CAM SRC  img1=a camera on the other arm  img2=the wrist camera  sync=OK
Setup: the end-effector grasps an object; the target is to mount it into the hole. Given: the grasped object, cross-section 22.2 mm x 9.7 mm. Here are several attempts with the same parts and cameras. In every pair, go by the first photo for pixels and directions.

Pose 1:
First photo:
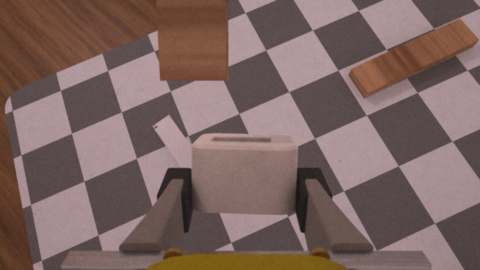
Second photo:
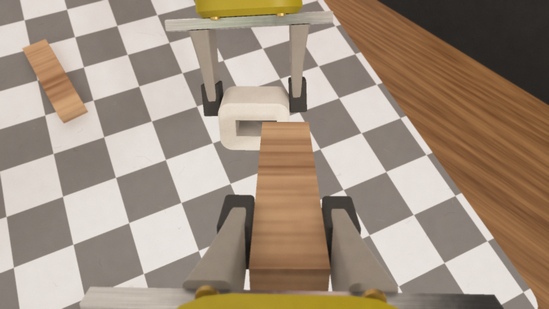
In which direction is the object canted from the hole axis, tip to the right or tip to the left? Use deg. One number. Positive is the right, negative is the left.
1
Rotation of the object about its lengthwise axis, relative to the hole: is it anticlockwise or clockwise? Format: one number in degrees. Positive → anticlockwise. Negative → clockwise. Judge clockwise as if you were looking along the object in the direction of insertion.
0
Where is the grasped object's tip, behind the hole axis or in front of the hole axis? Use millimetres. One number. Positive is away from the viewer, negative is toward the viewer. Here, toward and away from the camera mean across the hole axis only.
-9.6
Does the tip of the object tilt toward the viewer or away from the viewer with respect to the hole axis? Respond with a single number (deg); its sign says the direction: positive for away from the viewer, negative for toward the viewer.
3
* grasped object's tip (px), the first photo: (195, 80)
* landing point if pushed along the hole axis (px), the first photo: (196, 143)
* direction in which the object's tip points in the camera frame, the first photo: [0.00, 0.98, 0.21]

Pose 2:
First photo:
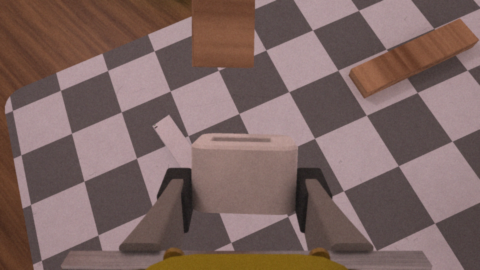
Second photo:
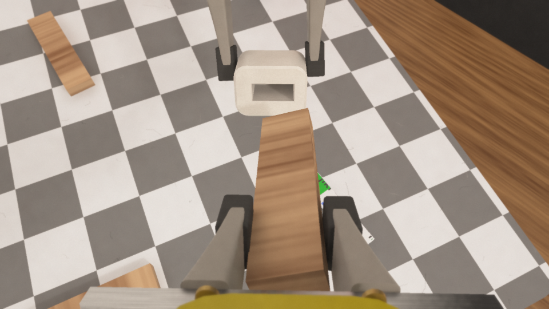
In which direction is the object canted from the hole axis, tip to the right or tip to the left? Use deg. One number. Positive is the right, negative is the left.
0
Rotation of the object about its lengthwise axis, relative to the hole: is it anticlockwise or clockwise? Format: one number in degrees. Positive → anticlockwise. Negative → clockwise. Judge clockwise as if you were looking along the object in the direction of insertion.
15
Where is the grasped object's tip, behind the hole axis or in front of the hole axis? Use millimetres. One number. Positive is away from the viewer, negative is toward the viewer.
2.5
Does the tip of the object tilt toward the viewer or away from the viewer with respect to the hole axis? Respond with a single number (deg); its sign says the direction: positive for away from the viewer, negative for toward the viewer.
0
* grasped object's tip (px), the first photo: (222, 67)
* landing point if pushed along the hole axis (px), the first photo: (222, 137)
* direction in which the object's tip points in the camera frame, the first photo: [-0.01, 0.99, 0.16]

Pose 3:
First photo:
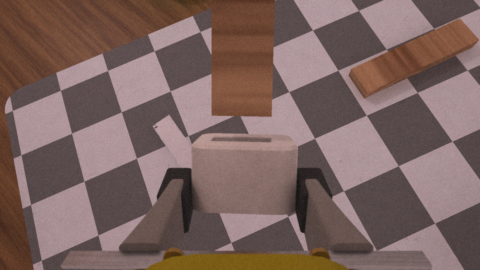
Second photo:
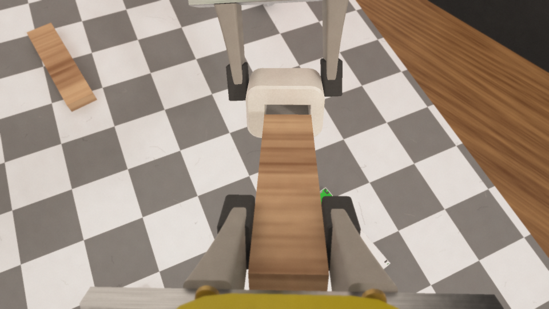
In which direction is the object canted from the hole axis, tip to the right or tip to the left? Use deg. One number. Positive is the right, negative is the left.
0
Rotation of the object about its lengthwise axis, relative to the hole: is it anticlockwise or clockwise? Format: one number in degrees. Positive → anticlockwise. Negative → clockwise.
0
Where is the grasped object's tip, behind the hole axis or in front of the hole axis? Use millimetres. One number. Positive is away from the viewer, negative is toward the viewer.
0.0
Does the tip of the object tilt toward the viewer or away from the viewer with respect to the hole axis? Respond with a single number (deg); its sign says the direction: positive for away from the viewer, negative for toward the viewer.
0
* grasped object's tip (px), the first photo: (242, 115)
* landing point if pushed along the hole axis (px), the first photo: (241, 139)
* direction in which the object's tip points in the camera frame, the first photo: [-0.01, 0.99, 0.16]

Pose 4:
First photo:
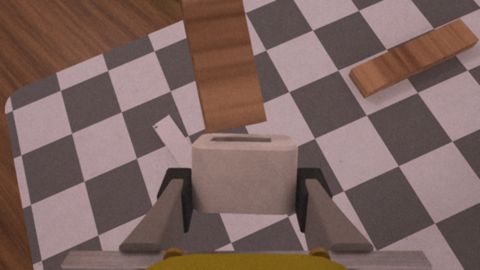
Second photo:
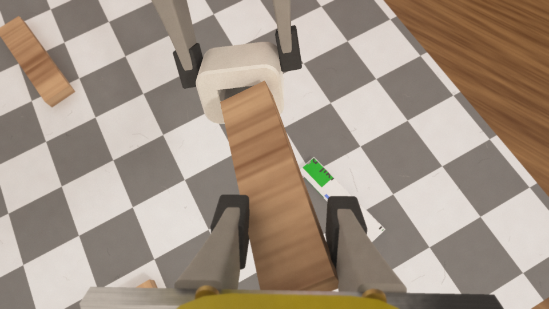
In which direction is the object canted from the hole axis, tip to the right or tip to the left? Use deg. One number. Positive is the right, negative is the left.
12
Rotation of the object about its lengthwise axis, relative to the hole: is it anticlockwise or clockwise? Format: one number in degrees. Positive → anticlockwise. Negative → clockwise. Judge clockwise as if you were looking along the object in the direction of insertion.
15
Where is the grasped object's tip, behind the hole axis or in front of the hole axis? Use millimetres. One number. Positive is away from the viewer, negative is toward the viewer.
-1.7
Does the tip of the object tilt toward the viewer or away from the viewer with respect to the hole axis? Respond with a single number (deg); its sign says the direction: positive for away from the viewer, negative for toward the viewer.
-9
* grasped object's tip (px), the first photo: (235, 127)
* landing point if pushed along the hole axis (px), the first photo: (235, 139)
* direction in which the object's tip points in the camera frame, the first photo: [0.20, 0.98, 0.01]

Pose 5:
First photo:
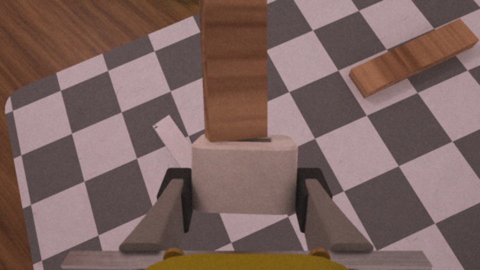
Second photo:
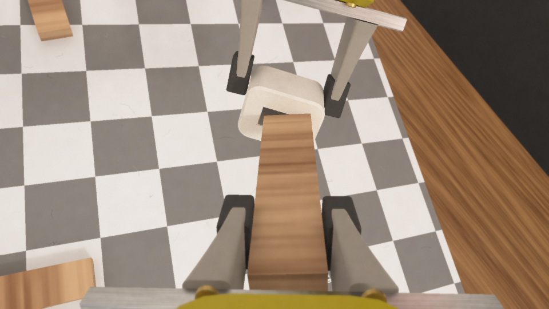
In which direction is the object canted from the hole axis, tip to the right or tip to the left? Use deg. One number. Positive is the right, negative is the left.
2
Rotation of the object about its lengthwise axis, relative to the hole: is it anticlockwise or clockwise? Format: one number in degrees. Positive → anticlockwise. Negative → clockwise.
20
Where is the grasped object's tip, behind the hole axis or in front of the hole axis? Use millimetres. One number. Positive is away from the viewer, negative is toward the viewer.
-0.7
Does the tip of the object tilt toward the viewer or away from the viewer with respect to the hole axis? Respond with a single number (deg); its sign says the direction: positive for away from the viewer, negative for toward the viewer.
3
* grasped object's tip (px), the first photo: (235, 137)
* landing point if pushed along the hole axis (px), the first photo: (235, 139)
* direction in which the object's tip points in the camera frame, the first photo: [0.02, 0.98, 0.21]
